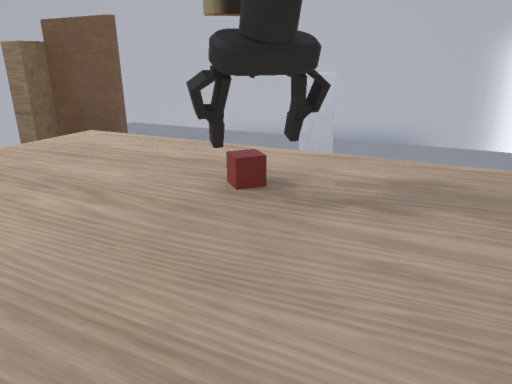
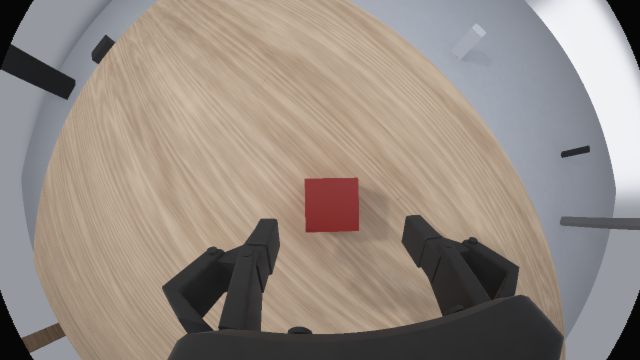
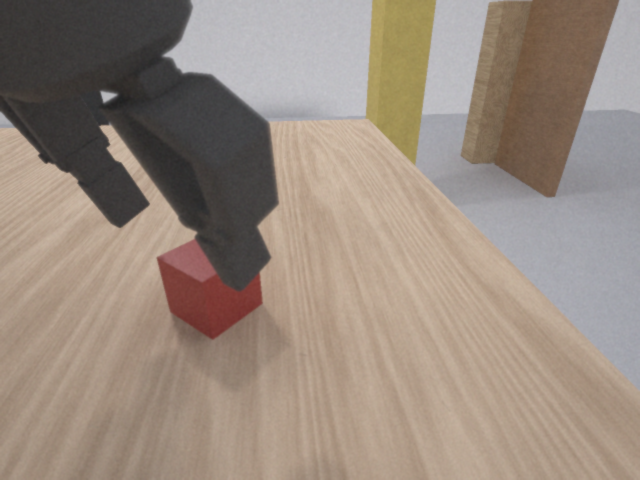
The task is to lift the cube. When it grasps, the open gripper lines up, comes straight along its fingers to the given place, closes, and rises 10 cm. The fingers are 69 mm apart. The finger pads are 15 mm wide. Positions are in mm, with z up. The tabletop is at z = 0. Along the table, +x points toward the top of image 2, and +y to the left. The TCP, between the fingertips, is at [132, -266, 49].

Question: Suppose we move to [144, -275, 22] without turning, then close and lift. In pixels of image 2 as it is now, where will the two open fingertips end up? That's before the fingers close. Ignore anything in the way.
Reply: [299, 208] and [399, 206]

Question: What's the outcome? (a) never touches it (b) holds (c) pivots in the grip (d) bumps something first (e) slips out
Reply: b
